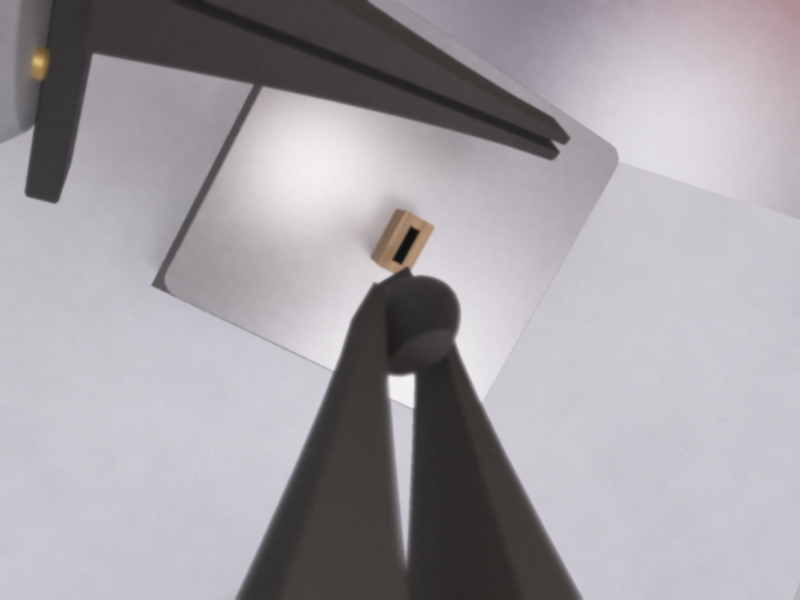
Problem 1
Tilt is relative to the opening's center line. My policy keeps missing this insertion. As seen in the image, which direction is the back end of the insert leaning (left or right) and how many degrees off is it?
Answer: Left, 5 degrees
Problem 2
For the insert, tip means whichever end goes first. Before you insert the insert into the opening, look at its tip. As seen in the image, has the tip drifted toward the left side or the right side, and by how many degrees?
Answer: The right side, 5 degrees
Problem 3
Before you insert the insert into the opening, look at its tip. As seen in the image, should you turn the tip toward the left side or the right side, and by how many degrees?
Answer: The left side, 5 degrees
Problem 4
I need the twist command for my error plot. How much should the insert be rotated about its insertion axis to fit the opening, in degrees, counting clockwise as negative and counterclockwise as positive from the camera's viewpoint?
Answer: 31°
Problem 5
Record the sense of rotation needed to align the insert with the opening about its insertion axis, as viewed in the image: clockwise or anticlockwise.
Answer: anticlockwise
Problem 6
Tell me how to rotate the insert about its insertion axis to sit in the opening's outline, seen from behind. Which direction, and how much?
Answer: Counterclockwise, 31 degrees
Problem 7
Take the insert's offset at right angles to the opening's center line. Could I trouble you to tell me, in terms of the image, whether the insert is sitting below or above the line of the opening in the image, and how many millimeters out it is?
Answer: Below, 7.3 mm
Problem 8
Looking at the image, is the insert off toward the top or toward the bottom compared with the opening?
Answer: It's off toward the bottom of the image.
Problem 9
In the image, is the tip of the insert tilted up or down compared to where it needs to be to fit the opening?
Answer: up
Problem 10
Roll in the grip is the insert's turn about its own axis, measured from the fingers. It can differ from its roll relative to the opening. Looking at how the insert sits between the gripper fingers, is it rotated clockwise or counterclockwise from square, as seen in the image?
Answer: Clockwise
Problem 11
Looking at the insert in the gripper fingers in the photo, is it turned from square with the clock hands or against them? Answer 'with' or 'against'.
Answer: with
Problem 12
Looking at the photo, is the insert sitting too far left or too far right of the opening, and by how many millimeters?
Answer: Too far left, 5.3 mm
